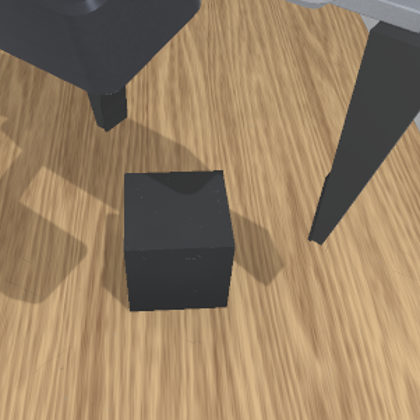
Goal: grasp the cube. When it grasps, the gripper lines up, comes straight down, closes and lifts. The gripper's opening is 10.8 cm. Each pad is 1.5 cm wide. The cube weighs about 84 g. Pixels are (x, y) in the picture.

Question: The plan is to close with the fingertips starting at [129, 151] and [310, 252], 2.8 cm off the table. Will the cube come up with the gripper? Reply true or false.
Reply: false
